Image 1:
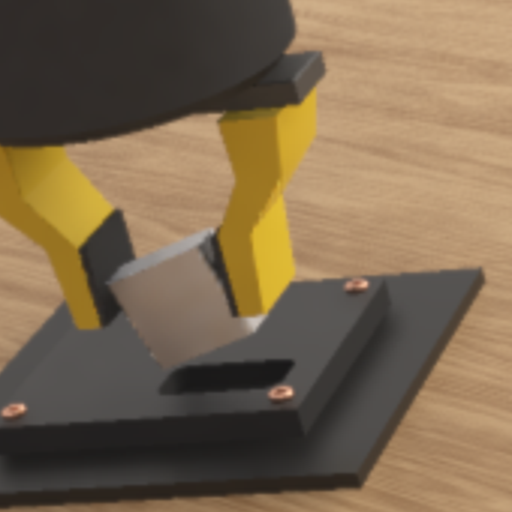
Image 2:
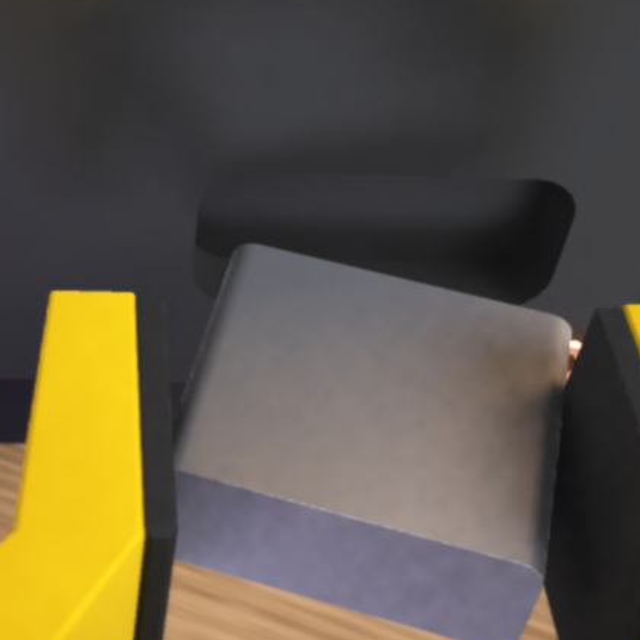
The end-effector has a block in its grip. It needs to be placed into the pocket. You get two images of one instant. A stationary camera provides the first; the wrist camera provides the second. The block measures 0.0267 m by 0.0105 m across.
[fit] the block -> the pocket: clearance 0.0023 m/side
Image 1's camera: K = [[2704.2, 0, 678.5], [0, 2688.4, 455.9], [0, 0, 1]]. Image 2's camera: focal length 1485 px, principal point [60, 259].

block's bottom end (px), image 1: [213, 342]
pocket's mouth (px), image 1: [226, 376]
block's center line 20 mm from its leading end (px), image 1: [167, 269]
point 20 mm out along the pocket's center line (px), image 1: [204, 299]
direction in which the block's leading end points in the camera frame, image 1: [0.46, 0.80, 0.37]
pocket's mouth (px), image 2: [379, 243]
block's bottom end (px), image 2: [389, 324]
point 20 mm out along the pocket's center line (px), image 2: [418, 427]
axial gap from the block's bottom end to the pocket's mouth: 9.2 mm
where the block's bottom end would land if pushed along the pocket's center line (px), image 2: [373, 245]
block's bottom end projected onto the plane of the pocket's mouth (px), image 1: [223, 377]

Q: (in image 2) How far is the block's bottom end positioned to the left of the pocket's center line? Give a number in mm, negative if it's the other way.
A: 0.5

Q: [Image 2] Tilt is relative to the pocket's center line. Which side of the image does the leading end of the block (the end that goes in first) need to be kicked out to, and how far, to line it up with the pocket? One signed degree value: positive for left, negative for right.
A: 17.0°

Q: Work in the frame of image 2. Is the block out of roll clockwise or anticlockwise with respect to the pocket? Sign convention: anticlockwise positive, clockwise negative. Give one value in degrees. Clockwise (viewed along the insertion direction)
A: 0.0
